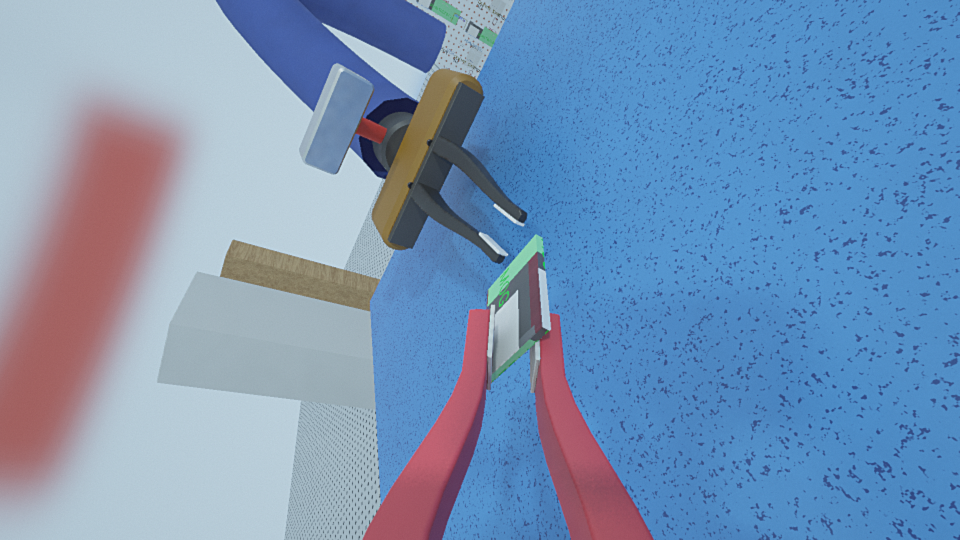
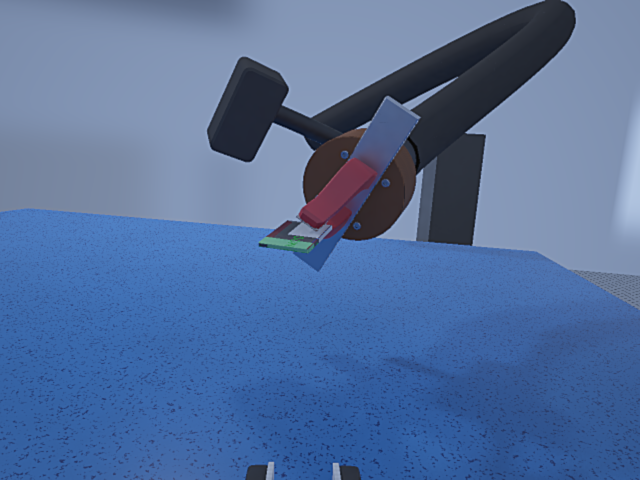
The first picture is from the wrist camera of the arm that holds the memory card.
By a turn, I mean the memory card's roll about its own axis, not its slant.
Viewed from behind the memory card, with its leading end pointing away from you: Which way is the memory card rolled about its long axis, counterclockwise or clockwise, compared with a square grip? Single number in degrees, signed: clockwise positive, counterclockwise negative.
+31
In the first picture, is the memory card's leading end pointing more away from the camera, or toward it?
Away
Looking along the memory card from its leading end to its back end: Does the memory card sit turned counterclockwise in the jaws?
Yes
